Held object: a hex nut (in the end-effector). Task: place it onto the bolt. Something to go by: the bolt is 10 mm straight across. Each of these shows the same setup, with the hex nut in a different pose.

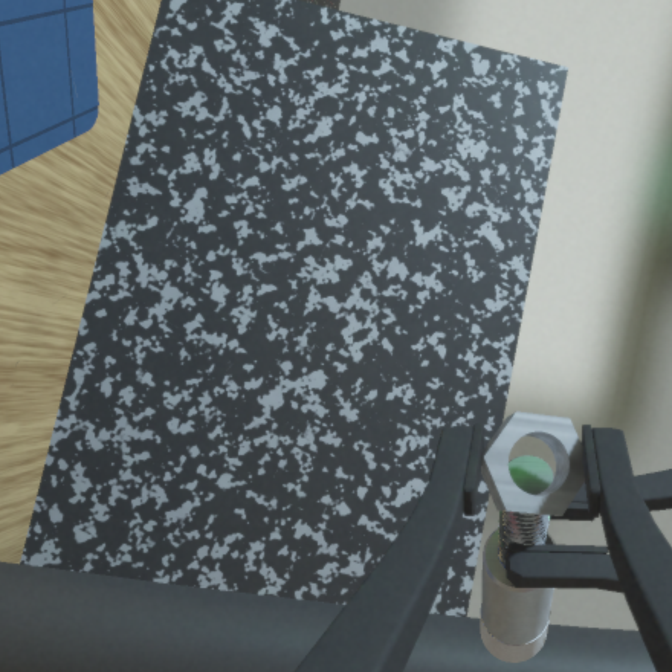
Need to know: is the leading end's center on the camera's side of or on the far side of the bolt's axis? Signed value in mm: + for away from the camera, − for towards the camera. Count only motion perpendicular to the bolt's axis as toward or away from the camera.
-1.4
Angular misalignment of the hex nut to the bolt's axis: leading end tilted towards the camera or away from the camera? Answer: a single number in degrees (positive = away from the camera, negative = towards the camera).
+31
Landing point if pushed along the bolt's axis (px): (525, 482)

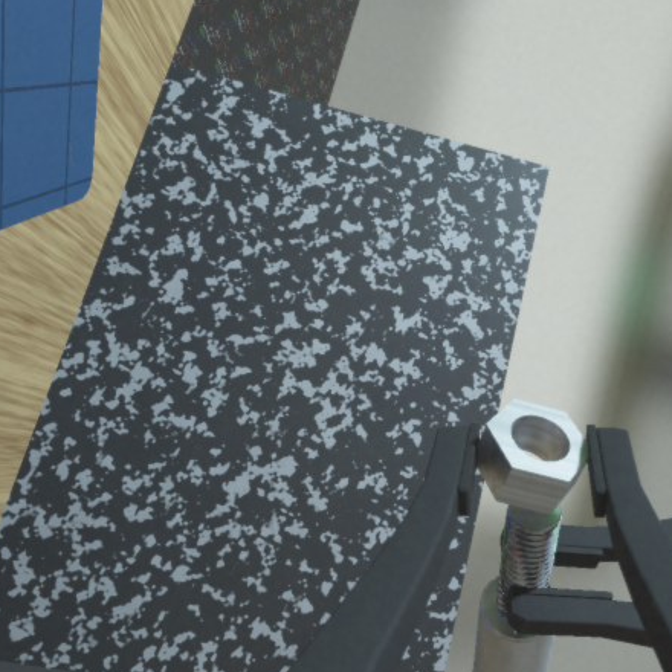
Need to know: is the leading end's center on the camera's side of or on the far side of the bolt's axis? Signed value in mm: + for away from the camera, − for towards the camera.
+0.1
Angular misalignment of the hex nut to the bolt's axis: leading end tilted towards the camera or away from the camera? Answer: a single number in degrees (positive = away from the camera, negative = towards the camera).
-2
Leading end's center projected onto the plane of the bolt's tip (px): (519, 505)

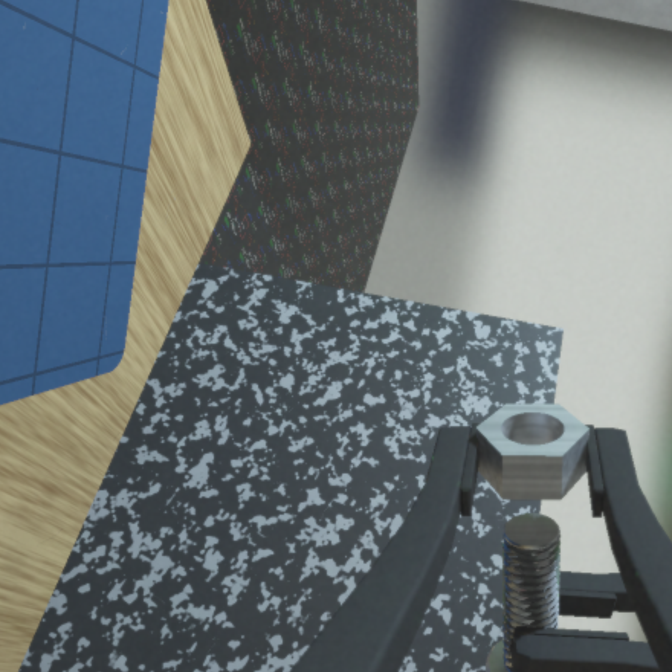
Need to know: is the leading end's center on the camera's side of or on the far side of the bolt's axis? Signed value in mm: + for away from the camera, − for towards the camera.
+3.7
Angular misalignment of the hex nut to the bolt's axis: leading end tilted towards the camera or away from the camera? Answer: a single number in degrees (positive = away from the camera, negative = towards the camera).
+3
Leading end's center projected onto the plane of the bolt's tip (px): (531, 515)

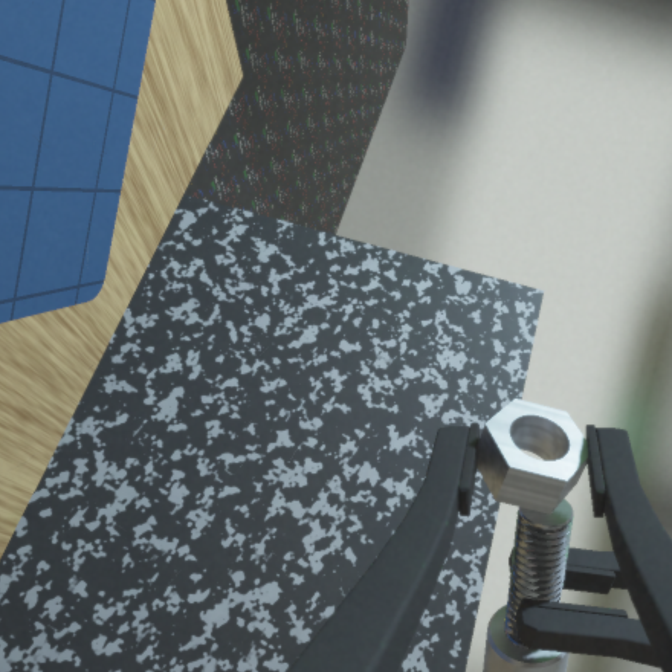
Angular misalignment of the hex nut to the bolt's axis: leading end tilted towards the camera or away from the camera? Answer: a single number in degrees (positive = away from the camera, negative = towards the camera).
+10
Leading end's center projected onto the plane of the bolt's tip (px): (520, 505)

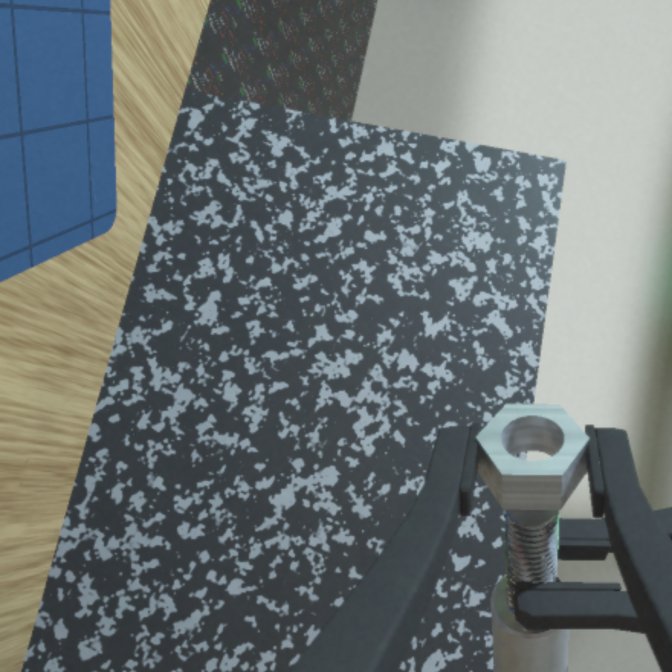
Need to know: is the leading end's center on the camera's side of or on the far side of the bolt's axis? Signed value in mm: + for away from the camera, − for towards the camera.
0.0
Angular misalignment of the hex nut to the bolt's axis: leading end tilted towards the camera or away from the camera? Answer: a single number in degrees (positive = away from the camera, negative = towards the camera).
0
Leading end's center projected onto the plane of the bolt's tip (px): (531, 504)

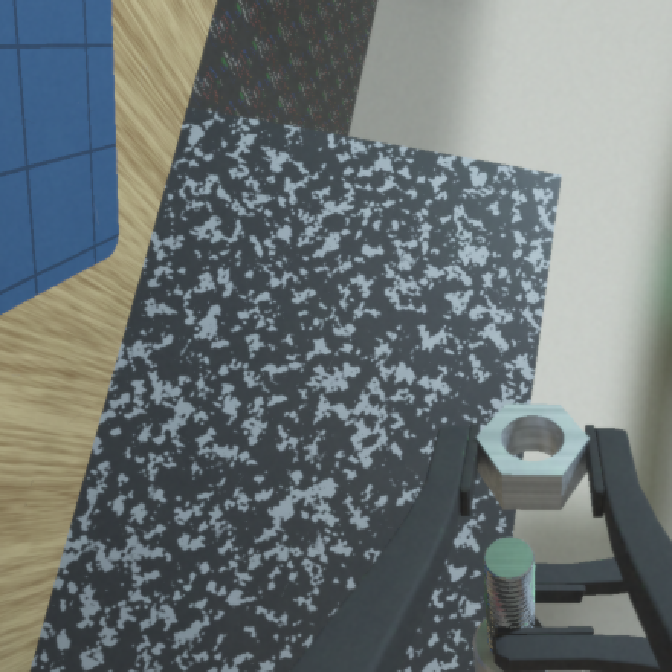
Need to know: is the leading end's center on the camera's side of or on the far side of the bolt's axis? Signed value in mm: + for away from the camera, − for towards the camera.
-0.4
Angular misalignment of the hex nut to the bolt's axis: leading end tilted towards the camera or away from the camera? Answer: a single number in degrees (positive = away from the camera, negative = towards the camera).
0
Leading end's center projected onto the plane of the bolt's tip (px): (531, 558)

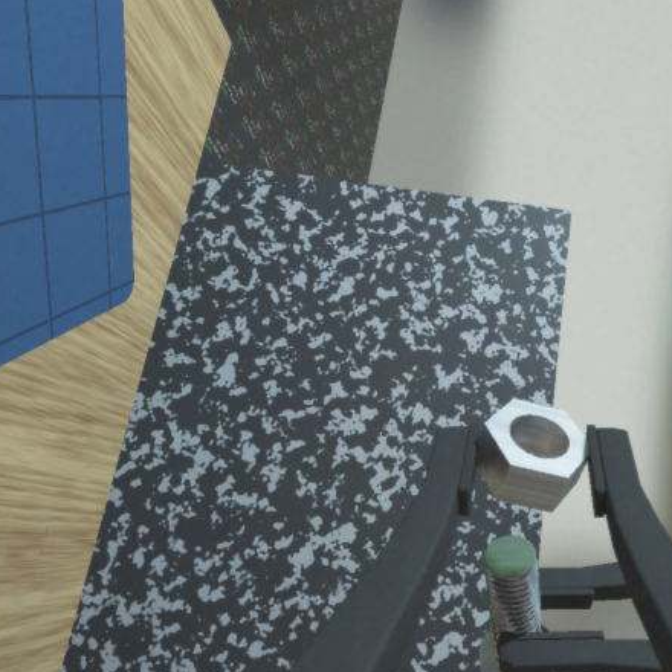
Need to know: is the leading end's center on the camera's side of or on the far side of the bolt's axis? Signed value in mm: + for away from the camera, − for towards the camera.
+1.1
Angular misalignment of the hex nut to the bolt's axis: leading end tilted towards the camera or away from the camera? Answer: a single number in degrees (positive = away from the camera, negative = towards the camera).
+2
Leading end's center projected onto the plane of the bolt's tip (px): (529, 548)

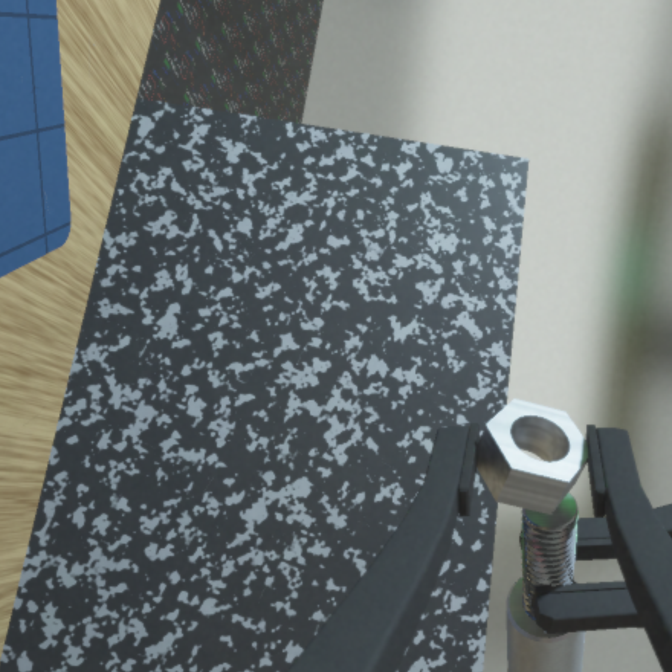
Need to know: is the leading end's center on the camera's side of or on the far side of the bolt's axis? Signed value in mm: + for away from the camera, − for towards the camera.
+1.6
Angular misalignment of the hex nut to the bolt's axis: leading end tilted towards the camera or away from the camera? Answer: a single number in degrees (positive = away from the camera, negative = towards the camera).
-1
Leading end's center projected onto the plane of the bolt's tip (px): (523, 498)
